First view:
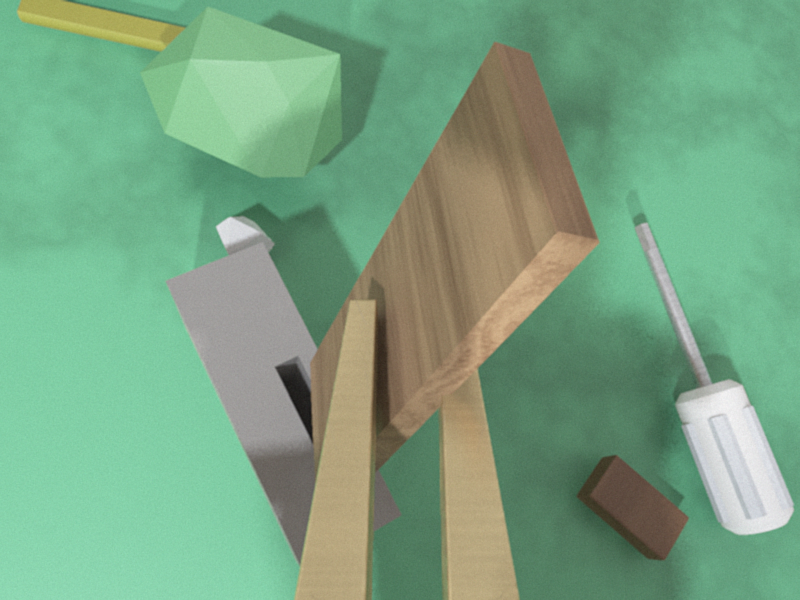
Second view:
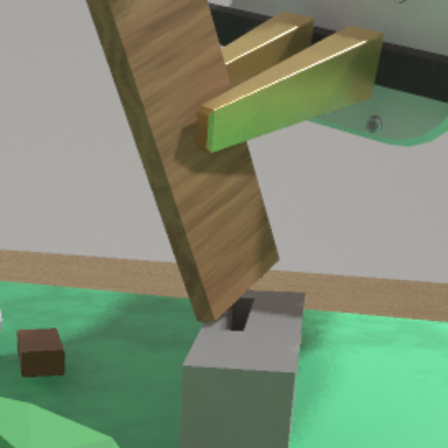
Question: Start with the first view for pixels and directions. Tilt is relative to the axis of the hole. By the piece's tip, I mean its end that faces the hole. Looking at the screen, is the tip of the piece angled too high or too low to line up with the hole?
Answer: Too low
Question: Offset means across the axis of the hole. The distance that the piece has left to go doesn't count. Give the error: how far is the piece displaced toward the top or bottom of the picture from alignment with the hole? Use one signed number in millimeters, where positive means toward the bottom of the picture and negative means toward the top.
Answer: +1.8 mm
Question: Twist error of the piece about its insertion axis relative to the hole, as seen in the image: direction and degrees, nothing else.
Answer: clockwise 27.0°
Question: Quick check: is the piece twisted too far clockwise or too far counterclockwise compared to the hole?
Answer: clockwise
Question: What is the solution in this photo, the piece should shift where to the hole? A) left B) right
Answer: A
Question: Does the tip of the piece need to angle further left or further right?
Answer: Further right
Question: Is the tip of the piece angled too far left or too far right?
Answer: Too far left
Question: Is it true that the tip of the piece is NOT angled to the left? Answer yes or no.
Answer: no
